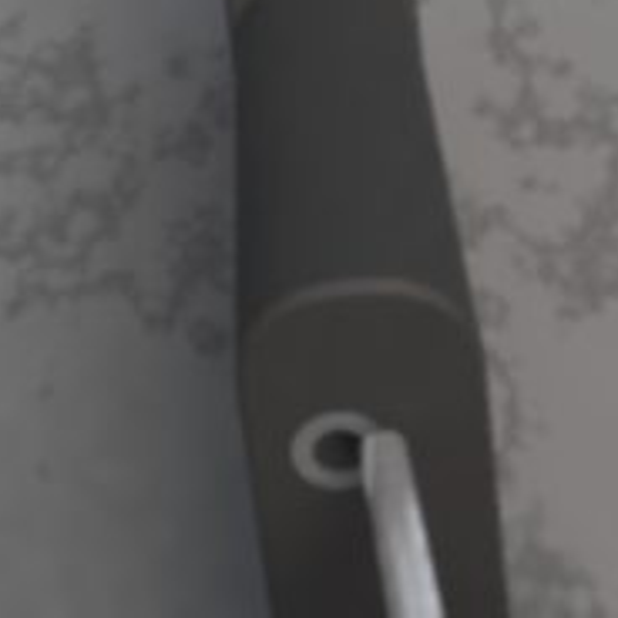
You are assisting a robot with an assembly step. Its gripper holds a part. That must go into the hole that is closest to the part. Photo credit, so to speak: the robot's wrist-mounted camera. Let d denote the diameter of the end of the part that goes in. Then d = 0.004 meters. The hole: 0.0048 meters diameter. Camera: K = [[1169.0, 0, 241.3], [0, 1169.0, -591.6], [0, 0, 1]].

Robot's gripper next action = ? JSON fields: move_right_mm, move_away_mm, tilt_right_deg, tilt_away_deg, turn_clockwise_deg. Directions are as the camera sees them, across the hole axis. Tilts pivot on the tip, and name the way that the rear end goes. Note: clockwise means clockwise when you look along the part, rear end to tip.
{"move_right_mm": -3.6, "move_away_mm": 0.8, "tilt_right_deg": -5, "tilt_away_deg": 0, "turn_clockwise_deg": 0}
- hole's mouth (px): [339, 450]
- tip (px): [381, 442]
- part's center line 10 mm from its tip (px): [408, 580]
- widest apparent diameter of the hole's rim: 56 px
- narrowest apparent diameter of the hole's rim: 44 px
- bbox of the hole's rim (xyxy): [311, 428, 367, 472]
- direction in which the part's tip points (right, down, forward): [-0.10, -0.20, 0.98]
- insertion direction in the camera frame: [-0.01, -0.21, 0.98]
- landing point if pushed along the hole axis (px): [380, 439]
